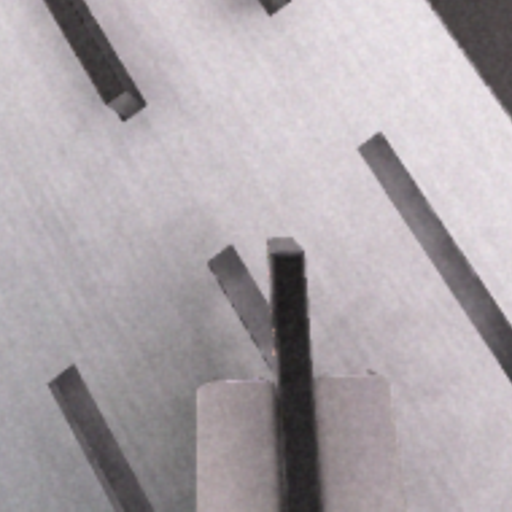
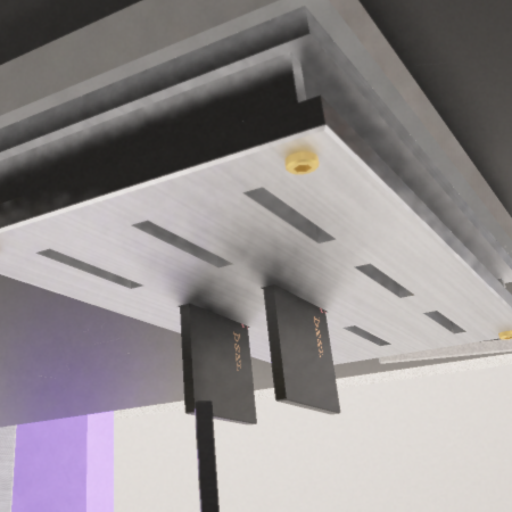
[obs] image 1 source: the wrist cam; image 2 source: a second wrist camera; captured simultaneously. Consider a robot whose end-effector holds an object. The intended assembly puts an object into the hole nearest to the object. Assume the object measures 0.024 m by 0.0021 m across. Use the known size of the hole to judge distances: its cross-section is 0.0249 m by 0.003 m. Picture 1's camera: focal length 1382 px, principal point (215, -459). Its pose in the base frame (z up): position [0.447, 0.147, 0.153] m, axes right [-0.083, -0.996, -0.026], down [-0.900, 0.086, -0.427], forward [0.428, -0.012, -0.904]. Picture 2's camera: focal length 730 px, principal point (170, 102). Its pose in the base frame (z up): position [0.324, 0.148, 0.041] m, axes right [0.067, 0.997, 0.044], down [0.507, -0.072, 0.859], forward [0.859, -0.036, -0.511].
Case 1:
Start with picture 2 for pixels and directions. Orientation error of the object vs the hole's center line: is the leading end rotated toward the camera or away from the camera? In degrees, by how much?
0°

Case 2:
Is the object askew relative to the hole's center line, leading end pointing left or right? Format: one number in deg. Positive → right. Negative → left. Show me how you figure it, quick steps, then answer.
Leading end at (202, 414)
10 mm back along its center line: (207, 497)
If it were straight, that would be at (207, 497)
The difference has a component of 0.0 px right
At about 7.75 px/mm, that's 0.0 / 7.75 = 0.0 mm
Its rear end leans asin(0.0 / 10) = 0° that way
So: 0

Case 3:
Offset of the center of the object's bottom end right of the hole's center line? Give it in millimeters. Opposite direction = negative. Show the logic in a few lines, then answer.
Leading end at (202, 414), hole at (186, 246)
Gap along the axis ≈ 23.8 mm
Pushed straight in, it lands at (192, 246)
Its miss has a component of 6.2 px right
Scale that way ≈ 6.56 px/mm
Offset = 6.2 / 6.56 = 0.9 mm
So: +0.9

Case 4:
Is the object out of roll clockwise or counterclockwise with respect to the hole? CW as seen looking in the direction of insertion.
clockwise

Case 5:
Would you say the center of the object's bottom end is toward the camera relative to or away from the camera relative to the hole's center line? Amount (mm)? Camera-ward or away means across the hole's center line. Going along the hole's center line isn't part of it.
away, 0.3 mm

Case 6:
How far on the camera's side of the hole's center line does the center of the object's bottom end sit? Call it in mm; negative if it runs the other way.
-0.3

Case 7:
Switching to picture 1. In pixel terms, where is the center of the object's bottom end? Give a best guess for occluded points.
(289, 410)

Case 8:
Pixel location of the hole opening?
(294, 377)

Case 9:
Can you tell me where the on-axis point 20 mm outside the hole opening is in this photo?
(300, 407)

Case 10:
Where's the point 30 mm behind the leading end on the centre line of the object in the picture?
(300, 484)

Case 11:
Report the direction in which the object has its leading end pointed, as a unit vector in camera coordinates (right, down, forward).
[0.03, 0.43, 0.90]

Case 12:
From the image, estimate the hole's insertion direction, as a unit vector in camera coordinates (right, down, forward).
[0.03, 0.43, 0.90]

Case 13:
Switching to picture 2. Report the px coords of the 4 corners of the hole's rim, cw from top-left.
(130, 225), (147, 220), (234, 264), (218, 267)

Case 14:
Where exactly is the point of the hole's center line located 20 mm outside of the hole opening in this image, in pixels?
(194, 384)

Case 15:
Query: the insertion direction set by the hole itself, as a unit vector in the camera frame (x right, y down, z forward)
[-0.04, -0.86, 0.51]

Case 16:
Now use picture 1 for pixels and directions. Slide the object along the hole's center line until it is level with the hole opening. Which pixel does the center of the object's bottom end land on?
(283, 374)

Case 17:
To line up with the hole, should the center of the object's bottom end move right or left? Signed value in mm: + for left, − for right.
-1.0
